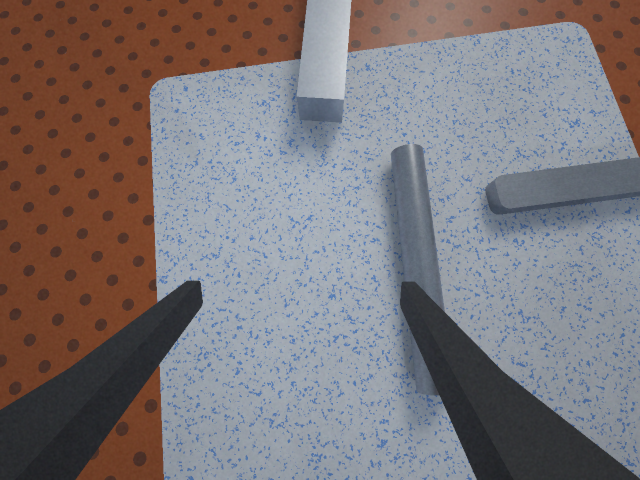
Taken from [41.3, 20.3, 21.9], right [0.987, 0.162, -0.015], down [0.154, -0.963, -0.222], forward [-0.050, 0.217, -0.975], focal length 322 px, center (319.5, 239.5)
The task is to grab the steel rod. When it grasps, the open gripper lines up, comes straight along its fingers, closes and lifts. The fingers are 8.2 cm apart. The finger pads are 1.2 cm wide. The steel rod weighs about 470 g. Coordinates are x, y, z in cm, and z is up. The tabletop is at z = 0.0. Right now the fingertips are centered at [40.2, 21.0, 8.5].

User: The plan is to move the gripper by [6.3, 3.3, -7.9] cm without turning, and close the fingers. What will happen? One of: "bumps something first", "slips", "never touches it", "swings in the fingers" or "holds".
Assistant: holds
